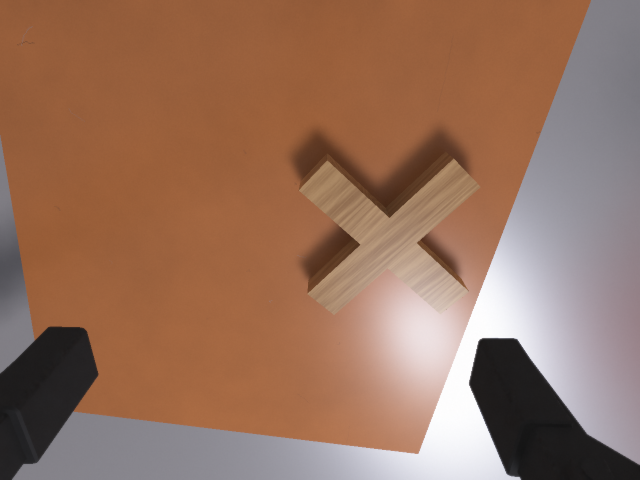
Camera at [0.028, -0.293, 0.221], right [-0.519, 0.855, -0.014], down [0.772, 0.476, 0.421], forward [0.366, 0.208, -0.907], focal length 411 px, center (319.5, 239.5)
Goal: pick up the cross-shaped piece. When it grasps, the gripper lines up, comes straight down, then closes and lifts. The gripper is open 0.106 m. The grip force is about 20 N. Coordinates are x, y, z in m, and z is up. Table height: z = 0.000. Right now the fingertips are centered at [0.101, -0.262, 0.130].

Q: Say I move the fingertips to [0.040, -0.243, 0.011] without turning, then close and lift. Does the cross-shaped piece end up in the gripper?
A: No.

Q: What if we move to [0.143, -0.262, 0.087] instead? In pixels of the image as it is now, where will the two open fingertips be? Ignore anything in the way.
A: [115, 349] and [373, 356]

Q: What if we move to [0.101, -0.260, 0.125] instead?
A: [109, 343] and [472, 352]
